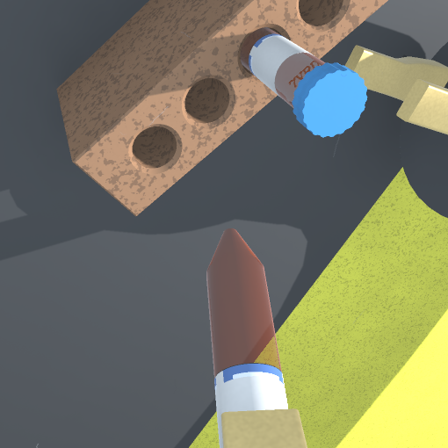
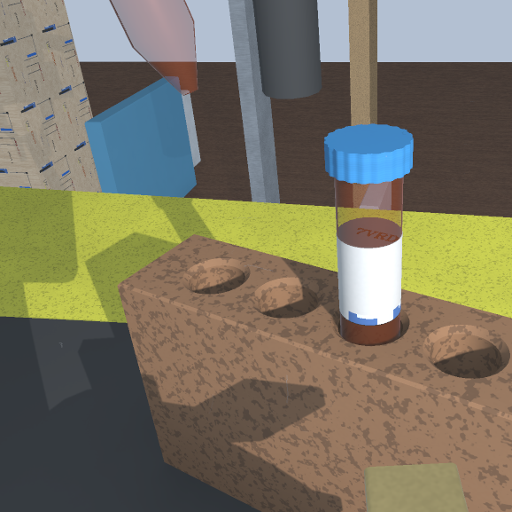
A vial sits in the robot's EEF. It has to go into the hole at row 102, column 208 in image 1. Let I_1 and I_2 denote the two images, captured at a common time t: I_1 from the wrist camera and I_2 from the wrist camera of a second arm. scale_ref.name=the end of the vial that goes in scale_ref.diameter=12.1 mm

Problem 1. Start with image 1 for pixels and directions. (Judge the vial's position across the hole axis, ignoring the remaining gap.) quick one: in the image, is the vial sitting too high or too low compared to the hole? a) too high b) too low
b
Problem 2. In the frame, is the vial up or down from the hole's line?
It's down from the line in the frame.
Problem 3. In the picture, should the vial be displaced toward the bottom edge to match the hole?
No
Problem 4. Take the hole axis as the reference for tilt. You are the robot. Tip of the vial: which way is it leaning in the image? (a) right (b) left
a
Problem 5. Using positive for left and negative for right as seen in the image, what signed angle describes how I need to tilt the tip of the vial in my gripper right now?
13°
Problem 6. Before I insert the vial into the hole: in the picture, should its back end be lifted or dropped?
Lifted
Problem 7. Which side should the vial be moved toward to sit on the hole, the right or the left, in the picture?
right
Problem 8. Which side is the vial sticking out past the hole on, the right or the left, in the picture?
left
